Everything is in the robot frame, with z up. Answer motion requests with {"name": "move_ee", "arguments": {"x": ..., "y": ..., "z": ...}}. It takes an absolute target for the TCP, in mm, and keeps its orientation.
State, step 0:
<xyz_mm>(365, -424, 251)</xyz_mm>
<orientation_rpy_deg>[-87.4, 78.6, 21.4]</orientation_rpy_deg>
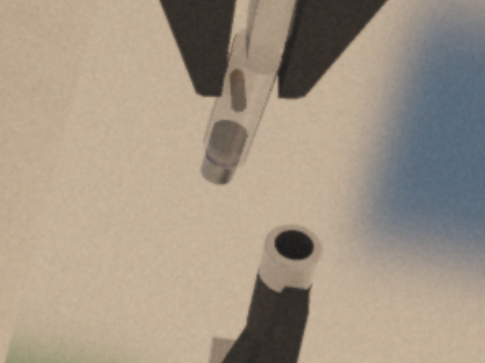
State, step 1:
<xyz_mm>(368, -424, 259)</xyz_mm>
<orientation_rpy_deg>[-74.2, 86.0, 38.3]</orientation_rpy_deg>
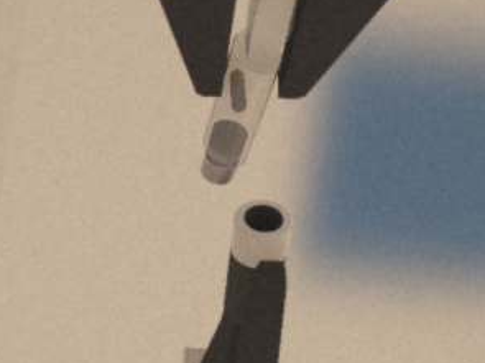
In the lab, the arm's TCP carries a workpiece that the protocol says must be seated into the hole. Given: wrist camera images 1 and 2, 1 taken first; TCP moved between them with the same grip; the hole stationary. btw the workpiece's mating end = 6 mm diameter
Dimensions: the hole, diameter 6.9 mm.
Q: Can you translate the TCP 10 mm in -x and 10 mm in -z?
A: {"name": "move_ee", "arguments": {"x": 358, "y": -424, "z": 249}}
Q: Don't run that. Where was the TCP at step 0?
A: (365, -424, 251)
